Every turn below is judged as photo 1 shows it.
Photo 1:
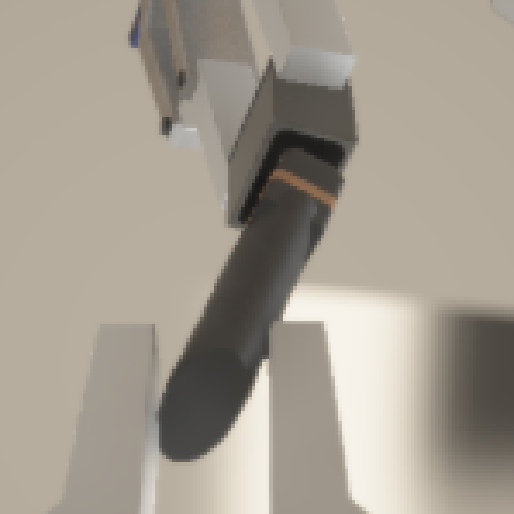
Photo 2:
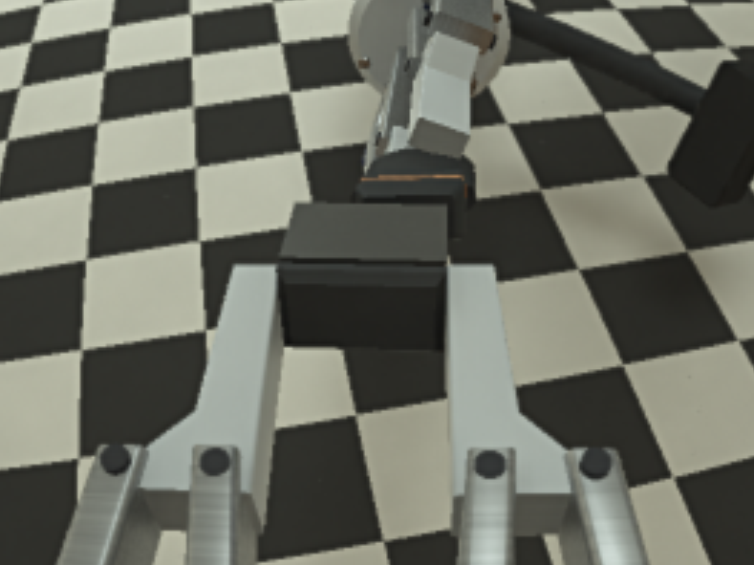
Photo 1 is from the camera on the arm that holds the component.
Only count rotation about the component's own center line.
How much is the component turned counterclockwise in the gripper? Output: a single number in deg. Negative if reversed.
-24
